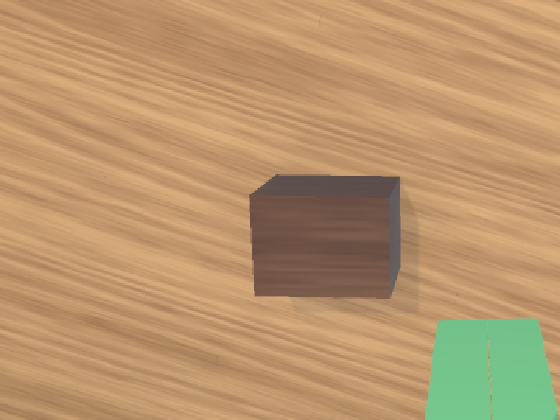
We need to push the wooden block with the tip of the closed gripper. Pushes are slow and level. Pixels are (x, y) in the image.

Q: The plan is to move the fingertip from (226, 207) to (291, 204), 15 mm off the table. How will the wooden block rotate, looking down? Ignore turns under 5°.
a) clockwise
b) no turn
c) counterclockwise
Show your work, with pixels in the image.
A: In the image, it goes mostly right.
The center of mass is at (330, 233).
The push's line passes above the center of mass.
Pushing right, above the center of mass, turns it clockwise.
Answer: a
